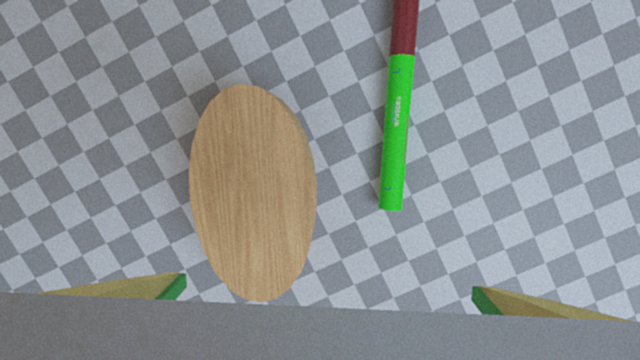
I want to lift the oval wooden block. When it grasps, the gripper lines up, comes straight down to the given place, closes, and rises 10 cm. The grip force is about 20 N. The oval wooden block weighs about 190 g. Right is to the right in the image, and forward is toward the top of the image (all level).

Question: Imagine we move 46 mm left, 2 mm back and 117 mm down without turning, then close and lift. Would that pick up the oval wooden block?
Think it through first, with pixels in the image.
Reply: Open fingertips: [191, 205] and [335, 211]
Their height above the table: 16 mm
Way in: clear.
The fingers overlap it by 24 mm from their tips.
Width at the pads: 74 mm
Once gripped, the pads press on it about 5° from head-on.
Weight: about 190 g
Center of mass: [258, 192], 12 mm horizontally from the middle of where it's gripped
The pads can hold that.
Answer: Yes.

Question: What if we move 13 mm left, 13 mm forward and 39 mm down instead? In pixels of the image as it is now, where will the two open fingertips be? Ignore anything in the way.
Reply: [192, 214] and [410, 223]

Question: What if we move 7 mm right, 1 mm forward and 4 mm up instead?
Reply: [203, 282] and [497, 295]

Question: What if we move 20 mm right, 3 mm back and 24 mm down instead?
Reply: [259, 261] and [498, 271]

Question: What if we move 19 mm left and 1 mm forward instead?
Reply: [134, 277] and [415, 290]
